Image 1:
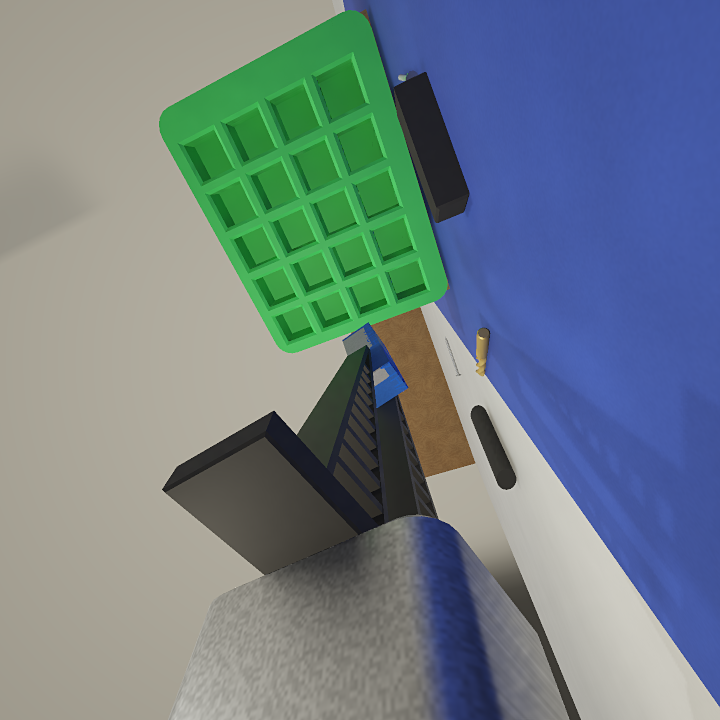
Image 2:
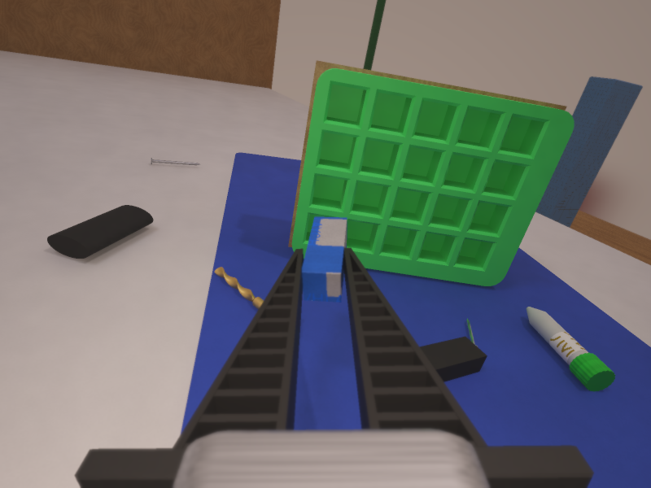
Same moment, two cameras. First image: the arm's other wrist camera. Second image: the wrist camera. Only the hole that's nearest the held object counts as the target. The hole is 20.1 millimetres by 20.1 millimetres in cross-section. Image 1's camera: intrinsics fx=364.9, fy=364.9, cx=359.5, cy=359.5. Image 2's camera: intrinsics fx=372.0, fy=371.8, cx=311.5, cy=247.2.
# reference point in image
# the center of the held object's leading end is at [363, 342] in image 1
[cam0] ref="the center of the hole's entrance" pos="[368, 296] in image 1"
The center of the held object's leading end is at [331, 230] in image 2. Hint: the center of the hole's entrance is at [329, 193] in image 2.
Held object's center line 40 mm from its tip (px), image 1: [382, 383]
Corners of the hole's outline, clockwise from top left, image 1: [348, 288], [377, 277], [387, 304], [360, 315]
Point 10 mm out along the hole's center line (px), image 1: [368, 301]
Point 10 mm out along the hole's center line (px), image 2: [329, 198]
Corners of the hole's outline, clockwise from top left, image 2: [316, 176], [347, 181], [341, 209], [311, 205]
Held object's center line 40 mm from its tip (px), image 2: [322, 284]
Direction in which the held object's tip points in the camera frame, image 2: [0.13, -0.58, 0.80]
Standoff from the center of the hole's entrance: 0.0679 m
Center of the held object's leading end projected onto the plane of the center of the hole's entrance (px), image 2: [328, 187]
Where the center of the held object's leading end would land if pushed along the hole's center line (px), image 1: [364, 300]

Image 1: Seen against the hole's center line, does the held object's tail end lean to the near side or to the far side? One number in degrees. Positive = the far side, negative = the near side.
1

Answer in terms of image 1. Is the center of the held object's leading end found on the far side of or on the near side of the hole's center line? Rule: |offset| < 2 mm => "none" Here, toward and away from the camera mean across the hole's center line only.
Far side

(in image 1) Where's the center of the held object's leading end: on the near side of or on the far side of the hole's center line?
Far side

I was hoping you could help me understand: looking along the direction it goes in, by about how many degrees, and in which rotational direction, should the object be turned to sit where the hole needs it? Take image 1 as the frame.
11° clockwise

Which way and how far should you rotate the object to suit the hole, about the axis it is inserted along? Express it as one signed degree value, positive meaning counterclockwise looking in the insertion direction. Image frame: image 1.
-11°

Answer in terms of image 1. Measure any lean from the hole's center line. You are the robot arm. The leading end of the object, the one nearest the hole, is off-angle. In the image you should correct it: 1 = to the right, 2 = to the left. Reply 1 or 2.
1

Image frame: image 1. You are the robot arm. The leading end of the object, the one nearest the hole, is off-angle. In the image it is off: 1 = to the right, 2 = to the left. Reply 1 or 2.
2

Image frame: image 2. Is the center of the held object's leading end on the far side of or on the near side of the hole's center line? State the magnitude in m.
Near side, 0.0038 m
